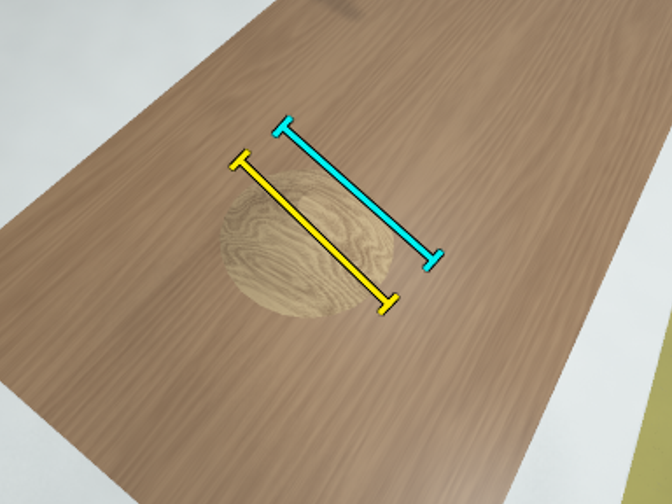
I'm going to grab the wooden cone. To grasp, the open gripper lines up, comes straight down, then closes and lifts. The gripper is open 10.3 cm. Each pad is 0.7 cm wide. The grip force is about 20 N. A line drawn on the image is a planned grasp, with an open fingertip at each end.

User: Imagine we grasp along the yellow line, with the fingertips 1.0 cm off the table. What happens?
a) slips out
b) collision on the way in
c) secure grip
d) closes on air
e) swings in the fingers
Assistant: a
